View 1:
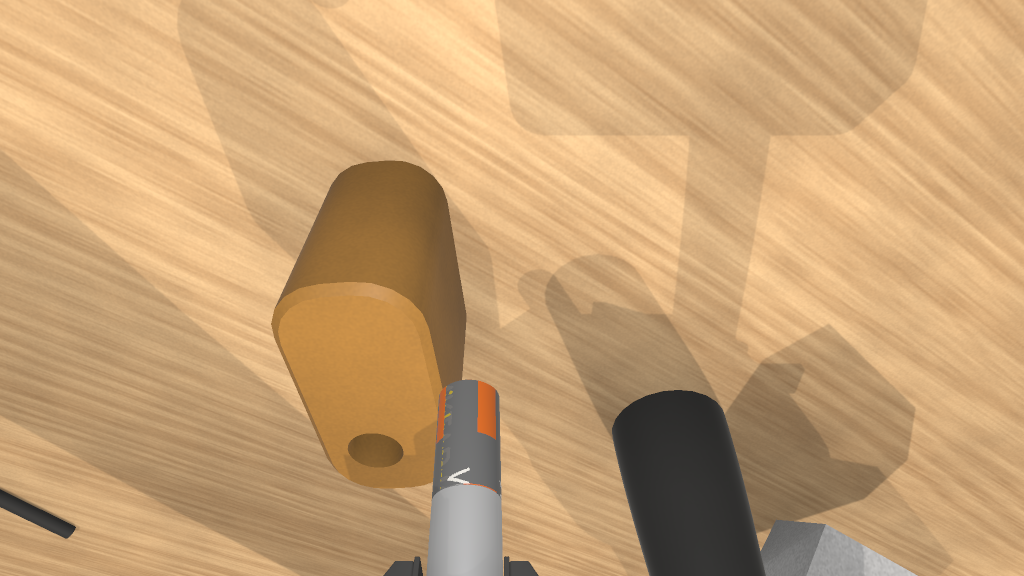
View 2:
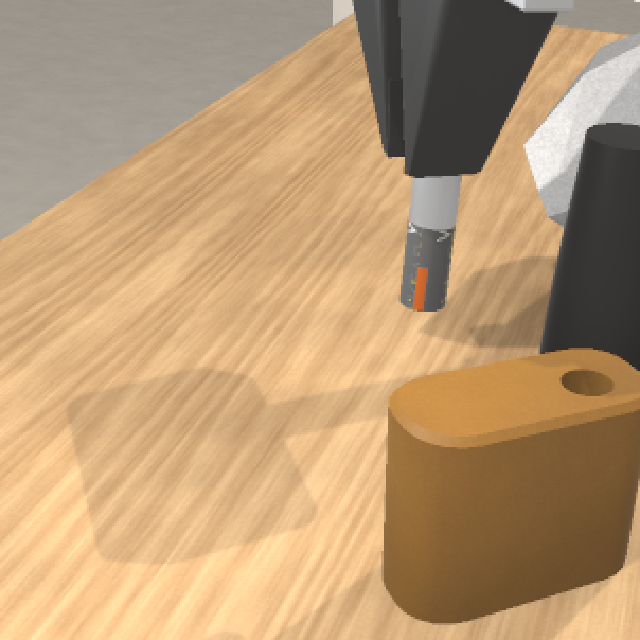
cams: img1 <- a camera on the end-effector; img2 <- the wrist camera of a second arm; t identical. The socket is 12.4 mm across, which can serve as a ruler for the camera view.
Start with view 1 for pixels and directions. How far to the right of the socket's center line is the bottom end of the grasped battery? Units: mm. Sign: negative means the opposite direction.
16.6
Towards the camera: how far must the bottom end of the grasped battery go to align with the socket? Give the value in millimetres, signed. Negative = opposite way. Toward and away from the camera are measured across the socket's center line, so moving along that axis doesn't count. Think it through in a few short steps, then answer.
View 1: tip at (469, 397), socket at (375, 450)
View 2: tip at (422, 303), socket at (587, 382)
Let g be the gap along the axis, d the offset away from view 1's camera, and s the offset to the right in view 1
s ≈ 16.6 mm
In view 1 it looks -11.2 mm out along the axis: 0.81 g + 0.59 d - 0.04 s = -11.2
In view 2 it looks -39.5 mm across the axis (right is positive): 0.94 d - 0.35 s = -39.5
Solving: g = 13.1 mm, d = -35.8 mm
Answer: -35.8
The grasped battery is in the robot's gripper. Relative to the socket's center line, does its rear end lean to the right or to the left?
Right
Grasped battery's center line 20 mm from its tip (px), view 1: (466, 504)
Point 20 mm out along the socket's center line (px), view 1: (359, 534)
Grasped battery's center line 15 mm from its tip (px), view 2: (429, 241)
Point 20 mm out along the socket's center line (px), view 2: (597, 304)
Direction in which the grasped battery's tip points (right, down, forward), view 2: [-0.15, 0.88, 0.45]
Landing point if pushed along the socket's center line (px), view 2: (419, 354)
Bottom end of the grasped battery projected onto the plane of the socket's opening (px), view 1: (472, 345)
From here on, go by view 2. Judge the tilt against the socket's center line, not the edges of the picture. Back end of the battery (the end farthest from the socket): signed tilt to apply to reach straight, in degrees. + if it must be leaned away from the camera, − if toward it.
-3°
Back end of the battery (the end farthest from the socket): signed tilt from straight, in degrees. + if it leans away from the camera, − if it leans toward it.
3°
